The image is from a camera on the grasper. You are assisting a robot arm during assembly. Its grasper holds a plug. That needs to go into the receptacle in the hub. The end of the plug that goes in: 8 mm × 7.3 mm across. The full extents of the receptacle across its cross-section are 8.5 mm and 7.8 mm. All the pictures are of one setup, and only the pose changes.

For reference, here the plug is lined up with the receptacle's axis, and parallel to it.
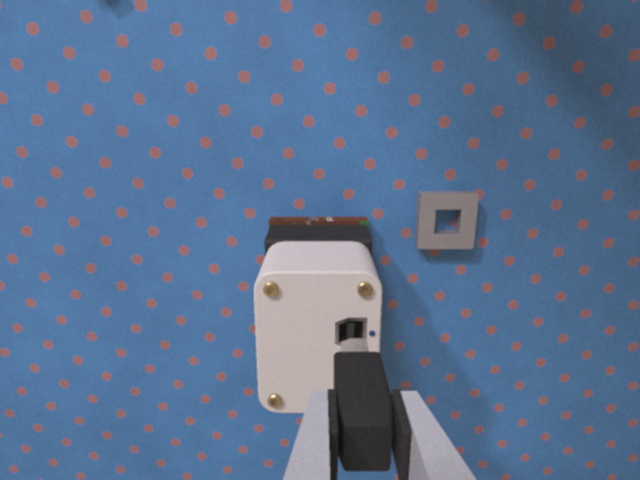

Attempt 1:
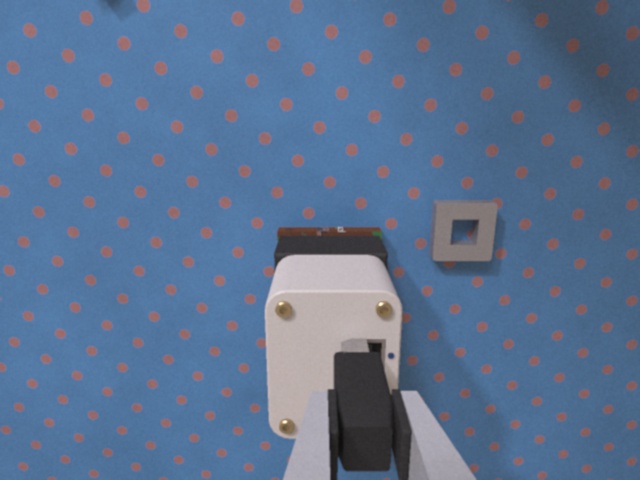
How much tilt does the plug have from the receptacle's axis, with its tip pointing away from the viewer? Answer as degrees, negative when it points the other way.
0

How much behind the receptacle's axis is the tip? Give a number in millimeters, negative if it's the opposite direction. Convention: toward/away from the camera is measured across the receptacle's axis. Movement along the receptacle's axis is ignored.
-3

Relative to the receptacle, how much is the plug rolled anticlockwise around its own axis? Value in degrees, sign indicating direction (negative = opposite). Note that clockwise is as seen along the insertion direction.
0

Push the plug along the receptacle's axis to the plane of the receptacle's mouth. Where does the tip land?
(353, 349)

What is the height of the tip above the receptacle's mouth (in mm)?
1 mm

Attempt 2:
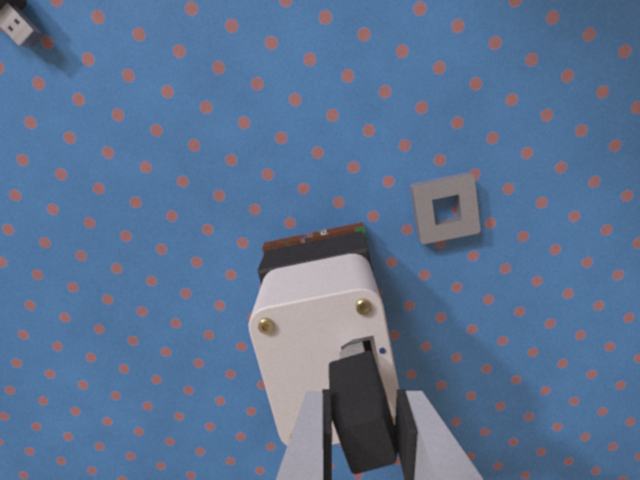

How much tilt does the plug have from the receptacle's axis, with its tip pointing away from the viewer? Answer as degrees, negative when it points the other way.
4

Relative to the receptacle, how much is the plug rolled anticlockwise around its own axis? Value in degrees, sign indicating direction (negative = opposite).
6

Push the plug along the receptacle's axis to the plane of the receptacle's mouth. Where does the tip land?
(353, 355)

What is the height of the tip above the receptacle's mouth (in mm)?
1 mm

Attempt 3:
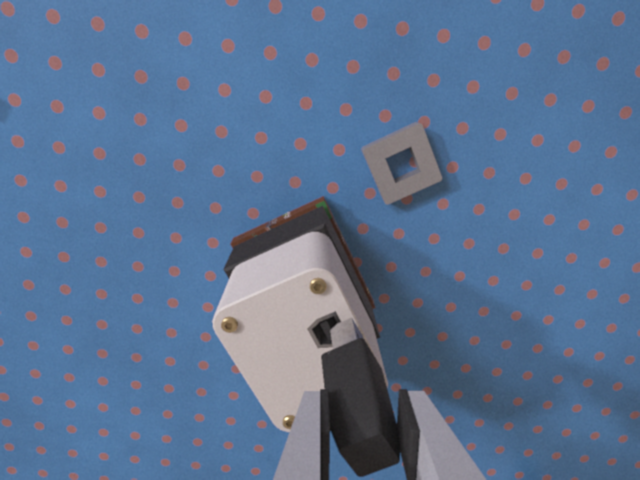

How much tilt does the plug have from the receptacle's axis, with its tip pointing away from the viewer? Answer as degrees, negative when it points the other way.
-9

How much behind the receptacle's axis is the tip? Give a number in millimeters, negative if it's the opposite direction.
-2

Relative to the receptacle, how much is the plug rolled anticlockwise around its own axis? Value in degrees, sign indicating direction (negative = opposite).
2

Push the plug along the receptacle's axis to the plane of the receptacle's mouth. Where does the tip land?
(345, 325)

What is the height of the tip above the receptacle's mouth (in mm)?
3 mm

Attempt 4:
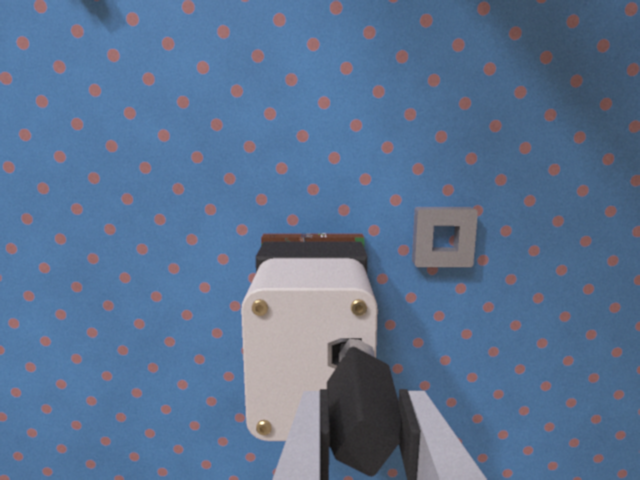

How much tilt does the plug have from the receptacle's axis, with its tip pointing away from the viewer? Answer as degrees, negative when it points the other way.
-2

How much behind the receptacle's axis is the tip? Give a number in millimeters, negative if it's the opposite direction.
-1

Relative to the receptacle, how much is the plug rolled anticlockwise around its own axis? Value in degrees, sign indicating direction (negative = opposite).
-30

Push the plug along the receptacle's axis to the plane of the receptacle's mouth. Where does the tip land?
(354, 348)

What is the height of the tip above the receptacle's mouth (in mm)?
2 mm

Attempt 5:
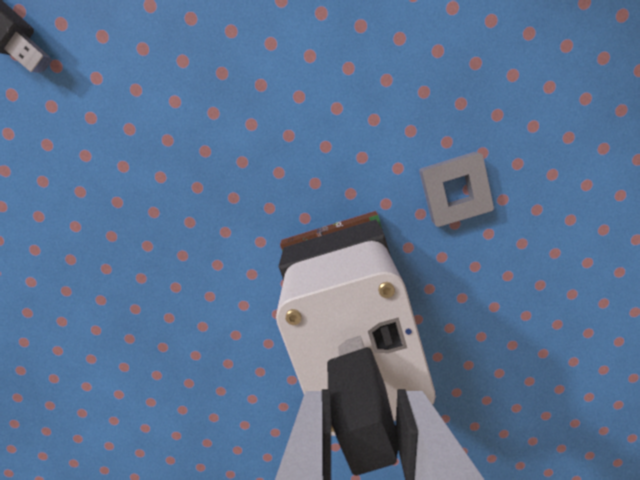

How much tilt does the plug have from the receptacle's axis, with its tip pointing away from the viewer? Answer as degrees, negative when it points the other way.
0

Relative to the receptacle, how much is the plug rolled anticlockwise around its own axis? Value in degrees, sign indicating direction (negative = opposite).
3

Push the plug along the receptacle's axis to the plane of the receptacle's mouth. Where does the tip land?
(351, 342)

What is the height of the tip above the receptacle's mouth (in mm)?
5 mm

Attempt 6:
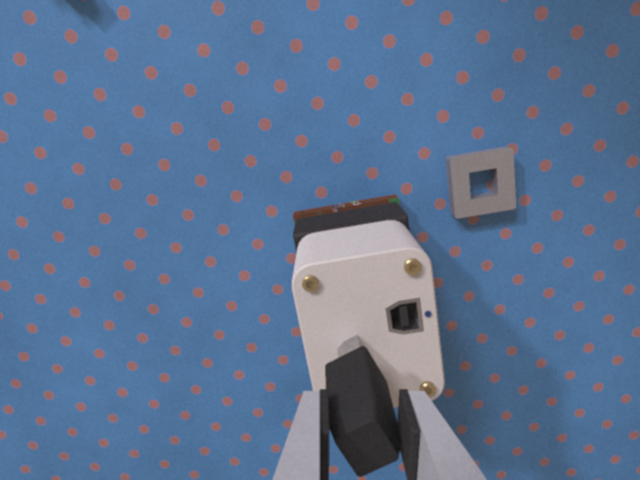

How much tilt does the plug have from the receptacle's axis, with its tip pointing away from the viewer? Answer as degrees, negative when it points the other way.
0

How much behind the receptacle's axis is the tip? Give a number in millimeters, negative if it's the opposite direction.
6

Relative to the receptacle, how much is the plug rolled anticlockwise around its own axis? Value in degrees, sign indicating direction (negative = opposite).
20

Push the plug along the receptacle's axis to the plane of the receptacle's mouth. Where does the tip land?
(352, 350)

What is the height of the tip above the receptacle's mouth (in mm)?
0 mm

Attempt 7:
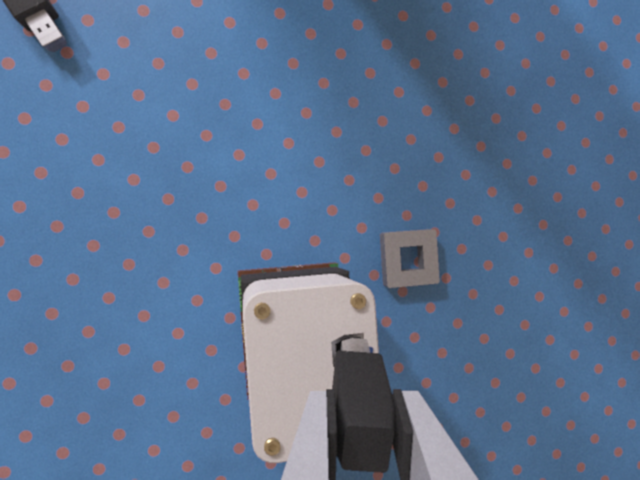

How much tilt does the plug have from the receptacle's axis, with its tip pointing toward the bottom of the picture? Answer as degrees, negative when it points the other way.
-16

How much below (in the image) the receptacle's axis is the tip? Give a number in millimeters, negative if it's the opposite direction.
-1

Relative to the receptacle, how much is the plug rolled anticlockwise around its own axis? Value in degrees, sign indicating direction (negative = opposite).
-8

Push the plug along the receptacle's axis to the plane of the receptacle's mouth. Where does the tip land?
(350, 347)

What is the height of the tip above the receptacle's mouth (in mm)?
3 mm
